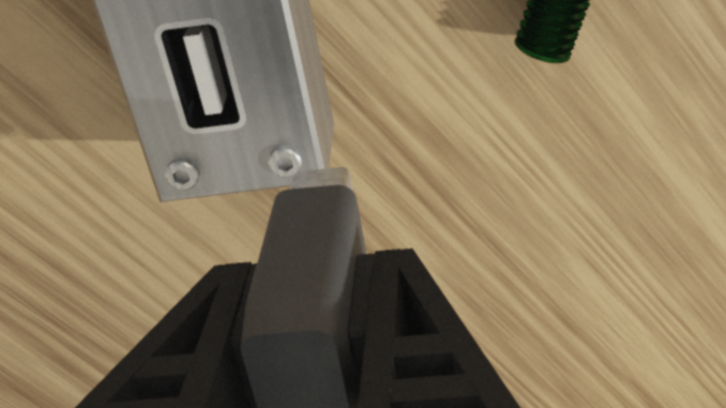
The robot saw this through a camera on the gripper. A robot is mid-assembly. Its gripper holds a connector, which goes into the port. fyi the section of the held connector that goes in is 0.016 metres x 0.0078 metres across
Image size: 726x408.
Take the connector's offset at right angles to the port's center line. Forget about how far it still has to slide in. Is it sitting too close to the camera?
No
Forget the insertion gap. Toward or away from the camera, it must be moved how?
Toward the camera
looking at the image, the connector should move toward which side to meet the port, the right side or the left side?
the left side
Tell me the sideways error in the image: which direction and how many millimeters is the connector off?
Right, 22.3 mm
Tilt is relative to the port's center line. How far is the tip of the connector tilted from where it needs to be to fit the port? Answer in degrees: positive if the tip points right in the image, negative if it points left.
+1.9°
